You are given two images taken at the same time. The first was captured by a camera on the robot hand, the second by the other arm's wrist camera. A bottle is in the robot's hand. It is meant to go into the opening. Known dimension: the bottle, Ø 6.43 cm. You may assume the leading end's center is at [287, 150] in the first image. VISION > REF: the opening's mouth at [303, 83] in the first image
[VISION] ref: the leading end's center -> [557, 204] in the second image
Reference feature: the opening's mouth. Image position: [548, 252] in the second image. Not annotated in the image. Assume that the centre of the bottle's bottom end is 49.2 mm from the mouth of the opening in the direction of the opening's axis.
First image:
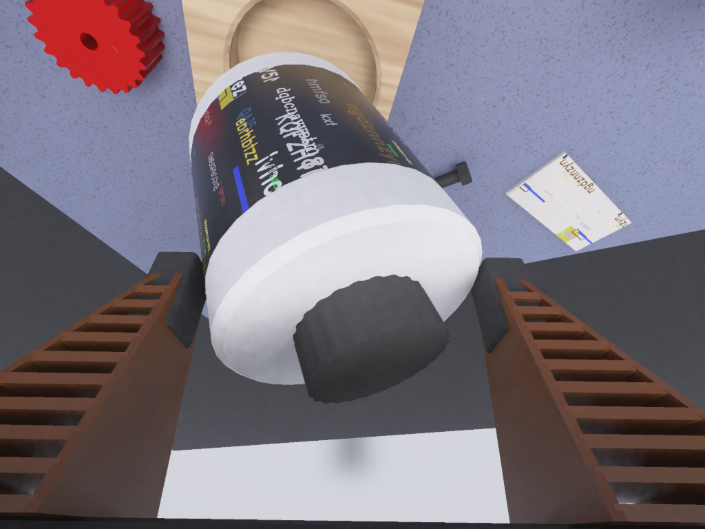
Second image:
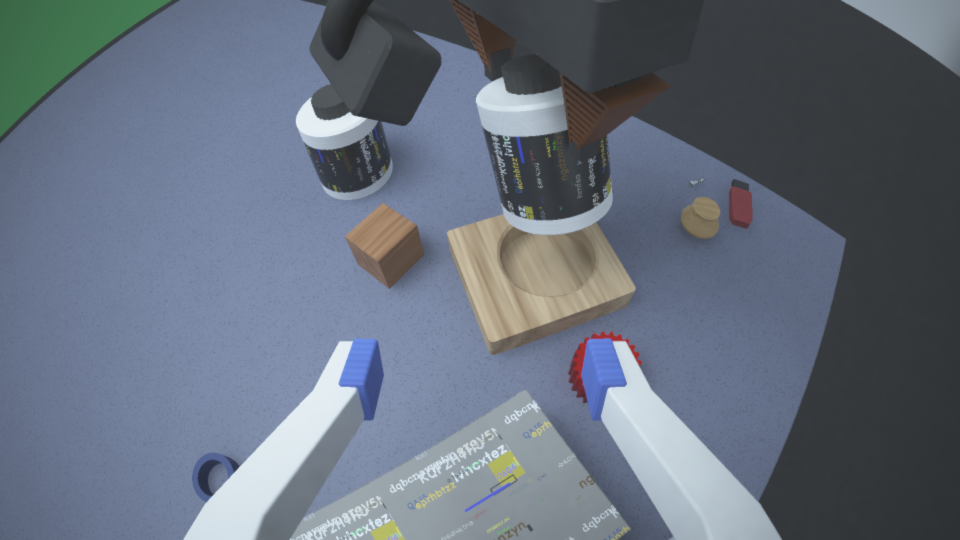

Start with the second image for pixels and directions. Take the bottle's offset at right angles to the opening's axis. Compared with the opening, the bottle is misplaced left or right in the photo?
Right
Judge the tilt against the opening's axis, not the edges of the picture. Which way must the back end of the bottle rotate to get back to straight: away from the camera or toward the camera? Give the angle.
Toward the camera, 15°
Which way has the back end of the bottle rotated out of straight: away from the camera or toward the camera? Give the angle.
Away from the camera, 15°
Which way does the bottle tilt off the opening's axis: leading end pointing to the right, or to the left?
Right
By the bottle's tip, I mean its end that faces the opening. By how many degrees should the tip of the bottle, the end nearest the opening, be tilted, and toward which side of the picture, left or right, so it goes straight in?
14° to the left
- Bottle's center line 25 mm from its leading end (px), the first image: [305, 192]
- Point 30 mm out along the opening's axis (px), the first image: [296, 118]
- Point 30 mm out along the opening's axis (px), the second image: [552, 224]
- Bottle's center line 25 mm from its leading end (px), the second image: [551, 166]
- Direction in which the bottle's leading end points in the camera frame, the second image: [0.22, 0.75, 0.62]
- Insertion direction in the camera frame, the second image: [0.04, 0.54, 0.84]
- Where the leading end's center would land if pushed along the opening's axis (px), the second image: [551, 252]
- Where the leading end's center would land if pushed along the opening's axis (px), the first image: [301, 87]
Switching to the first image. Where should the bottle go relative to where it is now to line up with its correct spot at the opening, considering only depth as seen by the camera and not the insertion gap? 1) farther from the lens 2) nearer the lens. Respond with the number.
2
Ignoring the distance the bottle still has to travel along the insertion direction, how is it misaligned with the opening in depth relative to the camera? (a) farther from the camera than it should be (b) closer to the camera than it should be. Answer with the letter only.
a
